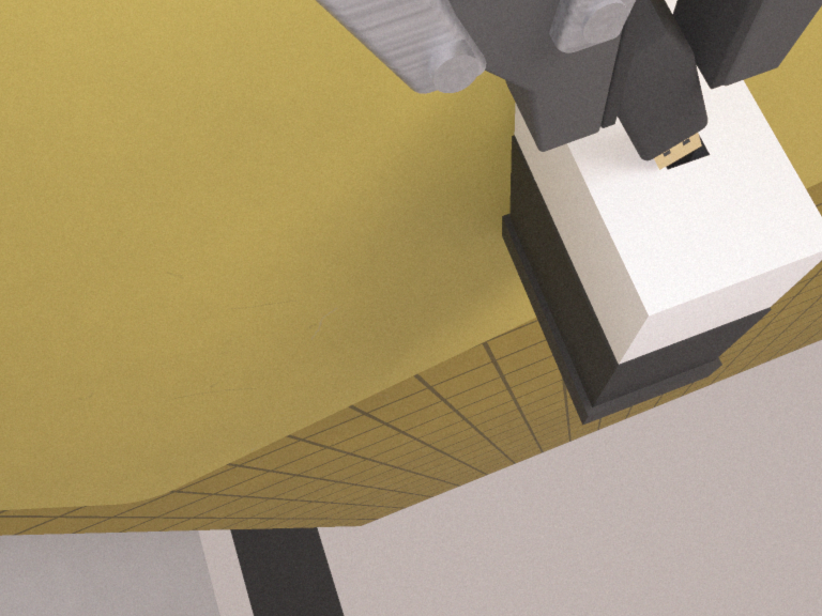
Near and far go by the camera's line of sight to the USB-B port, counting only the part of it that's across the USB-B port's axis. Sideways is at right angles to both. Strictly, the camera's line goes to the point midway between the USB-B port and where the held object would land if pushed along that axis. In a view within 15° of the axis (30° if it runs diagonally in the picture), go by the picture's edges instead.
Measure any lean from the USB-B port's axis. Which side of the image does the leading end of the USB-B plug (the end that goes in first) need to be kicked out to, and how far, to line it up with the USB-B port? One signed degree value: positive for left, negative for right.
15°
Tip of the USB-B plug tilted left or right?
Right
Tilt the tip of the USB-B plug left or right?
Left
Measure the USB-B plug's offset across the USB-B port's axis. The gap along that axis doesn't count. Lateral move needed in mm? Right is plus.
1.6 mm
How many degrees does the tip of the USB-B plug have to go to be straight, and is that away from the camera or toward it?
22°, toward the camera
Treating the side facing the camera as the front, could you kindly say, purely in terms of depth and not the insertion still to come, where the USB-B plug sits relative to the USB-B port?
In front of it
